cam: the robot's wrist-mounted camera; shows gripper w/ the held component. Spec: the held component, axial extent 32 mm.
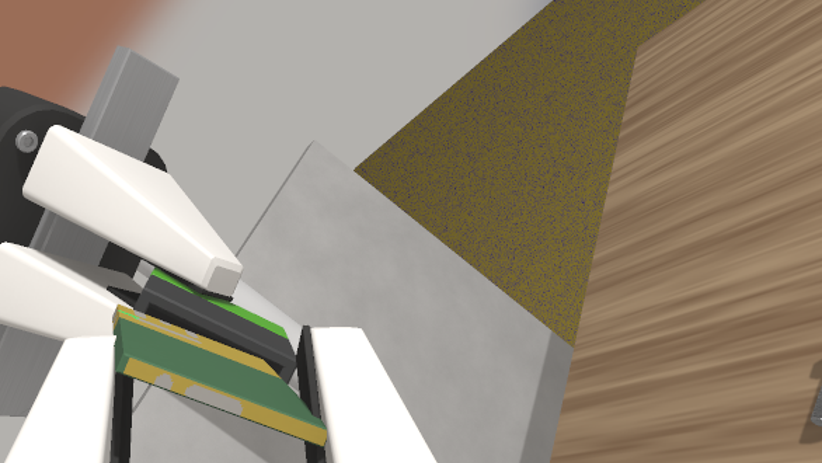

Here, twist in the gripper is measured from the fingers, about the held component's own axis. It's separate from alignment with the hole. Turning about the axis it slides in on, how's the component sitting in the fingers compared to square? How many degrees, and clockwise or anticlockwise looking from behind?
25 degrees clockwise
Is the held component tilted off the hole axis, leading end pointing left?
yes
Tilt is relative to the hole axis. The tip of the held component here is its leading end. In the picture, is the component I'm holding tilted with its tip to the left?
Yes
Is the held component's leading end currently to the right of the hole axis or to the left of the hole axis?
left
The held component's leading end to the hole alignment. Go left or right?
right
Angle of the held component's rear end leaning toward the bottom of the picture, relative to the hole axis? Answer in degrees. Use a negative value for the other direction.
-3
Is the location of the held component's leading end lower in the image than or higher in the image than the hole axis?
higher
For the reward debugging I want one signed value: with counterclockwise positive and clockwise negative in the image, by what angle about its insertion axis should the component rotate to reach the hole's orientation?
-3°
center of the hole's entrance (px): [212, 344]
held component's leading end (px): [189, 338]
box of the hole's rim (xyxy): [140, 303, 283, 385]
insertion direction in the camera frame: [-0.04, -0.04, 1.00]
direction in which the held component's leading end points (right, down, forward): [-0.20, 0.01, 0.98]
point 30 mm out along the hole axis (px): [213, 409]
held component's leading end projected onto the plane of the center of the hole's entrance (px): [191, 319]
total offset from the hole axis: 5.7 mm
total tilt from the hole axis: 9°
